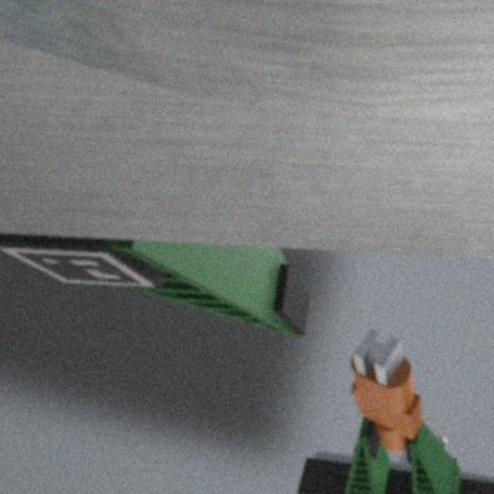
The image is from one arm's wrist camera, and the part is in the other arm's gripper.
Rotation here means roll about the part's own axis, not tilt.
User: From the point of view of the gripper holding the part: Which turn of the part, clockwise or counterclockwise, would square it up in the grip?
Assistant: Clockwise

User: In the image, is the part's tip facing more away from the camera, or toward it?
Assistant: Toward

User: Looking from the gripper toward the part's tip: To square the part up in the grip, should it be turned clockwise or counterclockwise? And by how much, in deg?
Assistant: Clockwise, 19°
